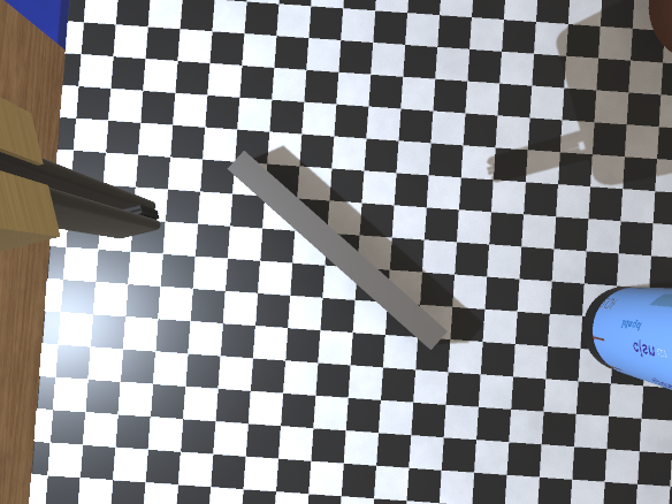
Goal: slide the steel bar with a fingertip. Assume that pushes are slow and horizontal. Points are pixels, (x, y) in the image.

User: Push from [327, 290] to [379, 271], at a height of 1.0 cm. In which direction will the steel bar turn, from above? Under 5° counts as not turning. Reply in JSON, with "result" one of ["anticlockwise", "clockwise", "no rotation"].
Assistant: {"result": "anticlockwise"}

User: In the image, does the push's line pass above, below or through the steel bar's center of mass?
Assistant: Below it

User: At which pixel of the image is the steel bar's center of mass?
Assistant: [337, 250]
